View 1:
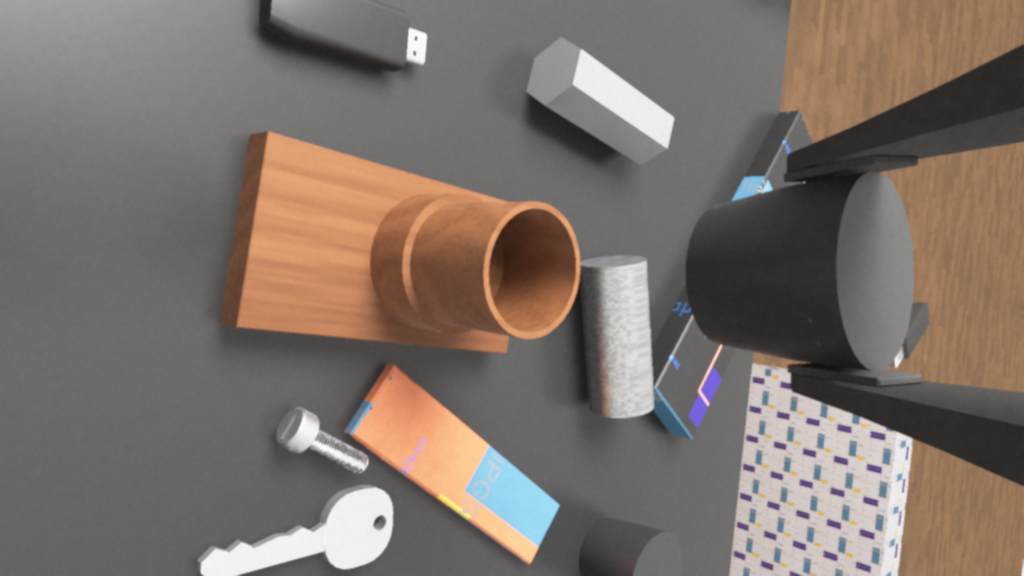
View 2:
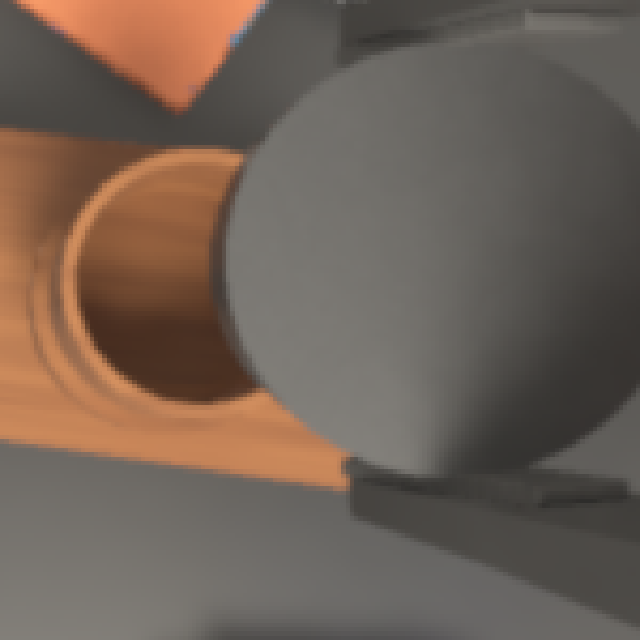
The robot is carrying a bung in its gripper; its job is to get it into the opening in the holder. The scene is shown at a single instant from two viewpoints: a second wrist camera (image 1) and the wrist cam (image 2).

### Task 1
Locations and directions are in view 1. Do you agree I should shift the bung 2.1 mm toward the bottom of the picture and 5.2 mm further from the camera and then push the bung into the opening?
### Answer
Not yet. Tilt the bung's back end 5 degrees toward the bottom of the picture, pivoting on its leading end. Then make that move, and push it straight in.
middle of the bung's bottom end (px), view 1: (724, 274)
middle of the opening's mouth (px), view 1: (534, 270)
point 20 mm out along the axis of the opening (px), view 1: (608, 277)
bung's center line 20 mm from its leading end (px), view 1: (850, 271)
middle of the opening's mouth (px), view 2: (199, 282)
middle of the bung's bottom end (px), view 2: (358, 262)
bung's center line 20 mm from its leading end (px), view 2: (433, 260)
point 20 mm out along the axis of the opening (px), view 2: (230, 265)
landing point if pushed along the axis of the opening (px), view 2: (247, 303)
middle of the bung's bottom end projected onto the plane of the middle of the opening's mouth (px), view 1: (518, 259)
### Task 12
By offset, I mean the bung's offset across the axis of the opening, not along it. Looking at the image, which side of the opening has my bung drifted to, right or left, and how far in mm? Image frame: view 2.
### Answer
Right, 5.0 mm
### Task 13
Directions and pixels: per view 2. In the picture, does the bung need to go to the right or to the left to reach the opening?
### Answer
It needs to go to the left.
